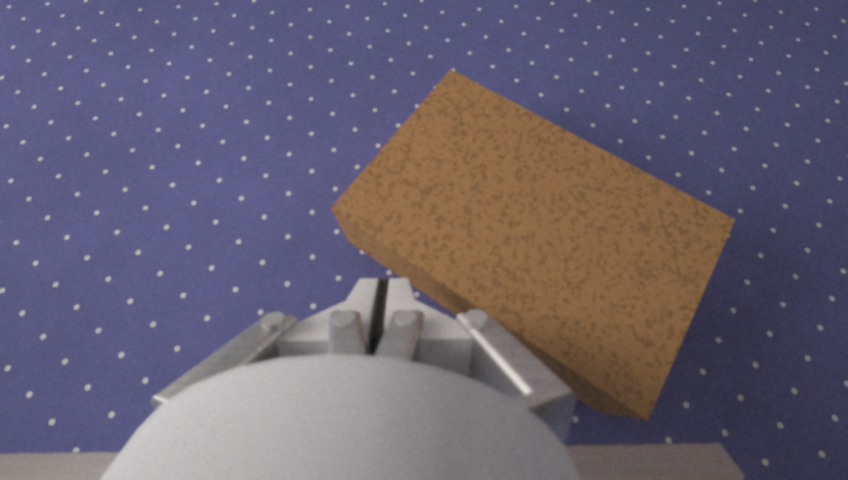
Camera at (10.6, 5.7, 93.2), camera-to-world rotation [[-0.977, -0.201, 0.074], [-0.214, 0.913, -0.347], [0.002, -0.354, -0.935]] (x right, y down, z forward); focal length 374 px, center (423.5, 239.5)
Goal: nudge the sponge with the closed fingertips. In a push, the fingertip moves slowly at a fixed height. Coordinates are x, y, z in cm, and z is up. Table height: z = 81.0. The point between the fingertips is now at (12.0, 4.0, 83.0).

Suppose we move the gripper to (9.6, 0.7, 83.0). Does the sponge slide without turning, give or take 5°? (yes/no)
no
